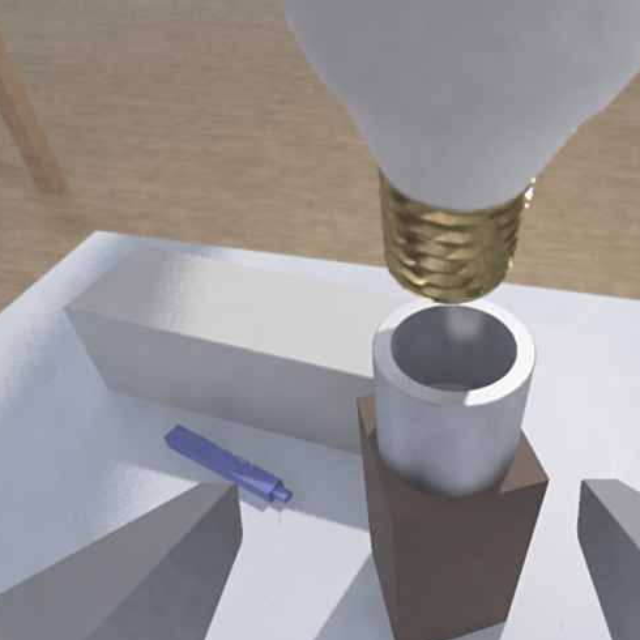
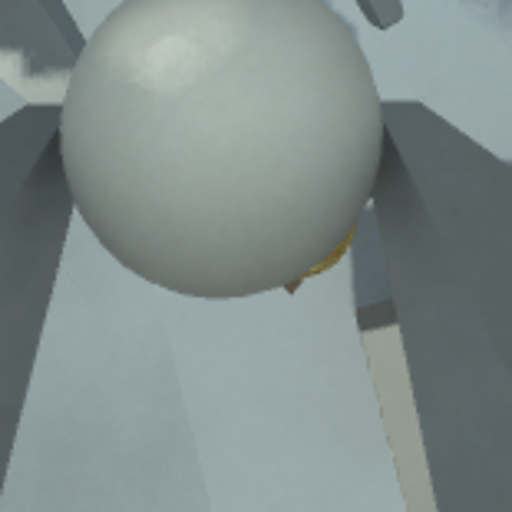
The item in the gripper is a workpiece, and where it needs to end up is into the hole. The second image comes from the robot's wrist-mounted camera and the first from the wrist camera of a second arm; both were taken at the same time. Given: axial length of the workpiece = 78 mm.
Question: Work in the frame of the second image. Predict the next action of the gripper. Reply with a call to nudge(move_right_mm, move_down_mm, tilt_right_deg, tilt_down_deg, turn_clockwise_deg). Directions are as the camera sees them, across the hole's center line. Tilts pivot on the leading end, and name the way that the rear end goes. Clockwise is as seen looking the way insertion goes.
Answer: nudge(-5.5, -5.7, 9, 14, 0)
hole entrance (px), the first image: [454, 344]
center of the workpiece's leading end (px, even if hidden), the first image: [448, 254]
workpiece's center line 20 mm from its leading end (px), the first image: [455, 177]
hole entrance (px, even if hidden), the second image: [276, 186]
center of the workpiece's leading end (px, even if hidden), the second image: [298, 214]
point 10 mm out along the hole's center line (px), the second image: [273, 185]
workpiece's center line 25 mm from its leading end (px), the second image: [269, 180]
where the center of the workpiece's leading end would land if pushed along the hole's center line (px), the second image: [301, 212]
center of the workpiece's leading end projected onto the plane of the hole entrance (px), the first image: [444, 320]
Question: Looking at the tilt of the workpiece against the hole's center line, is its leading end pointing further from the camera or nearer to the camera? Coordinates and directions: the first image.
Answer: further
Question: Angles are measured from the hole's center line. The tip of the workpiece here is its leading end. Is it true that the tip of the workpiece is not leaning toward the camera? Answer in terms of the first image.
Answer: Yes
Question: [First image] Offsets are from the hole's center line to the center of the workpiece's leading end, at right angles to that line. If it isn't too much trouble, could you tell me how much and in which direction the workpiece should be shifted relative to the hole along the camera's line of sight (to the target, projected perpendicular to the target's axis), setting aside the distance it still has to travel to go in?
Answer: 7.6 mm toward the camera
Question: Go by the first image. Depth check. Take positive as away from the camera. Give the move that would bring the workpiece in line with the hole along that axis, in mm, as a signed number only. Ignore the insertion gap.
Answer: -7.6
